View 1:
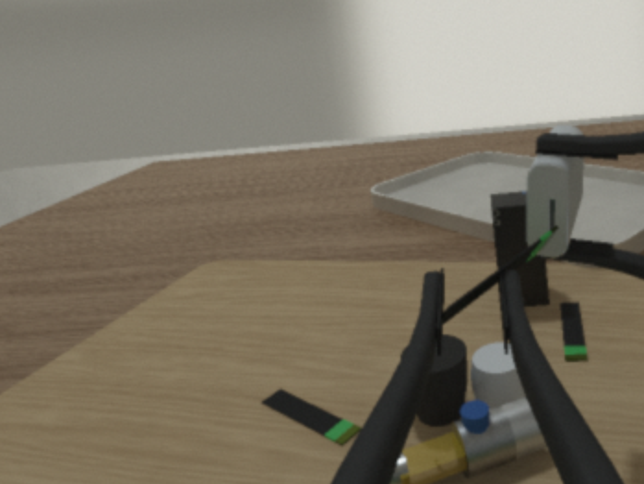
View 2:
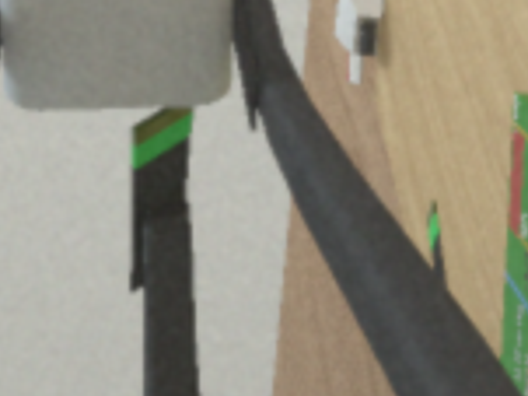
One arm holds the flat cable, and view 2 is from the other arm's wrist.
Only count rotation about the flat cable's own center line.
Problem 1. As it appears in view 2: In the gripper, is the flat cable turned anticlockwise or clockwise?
Anticlockwise
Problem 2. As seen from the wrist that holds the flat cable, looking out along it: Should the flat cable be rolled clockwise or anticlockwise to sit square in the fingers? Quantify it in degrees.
Anticlockwise, 31.5 degrees
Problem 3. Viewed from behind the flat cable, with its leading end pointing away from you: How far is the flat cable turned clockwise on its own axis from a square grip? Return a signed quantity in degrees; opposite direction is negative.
31.5
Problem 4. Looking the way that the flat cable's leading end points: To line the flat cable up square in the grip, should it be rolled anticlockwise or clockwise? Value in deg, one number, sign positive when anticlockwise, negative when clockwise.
31.5
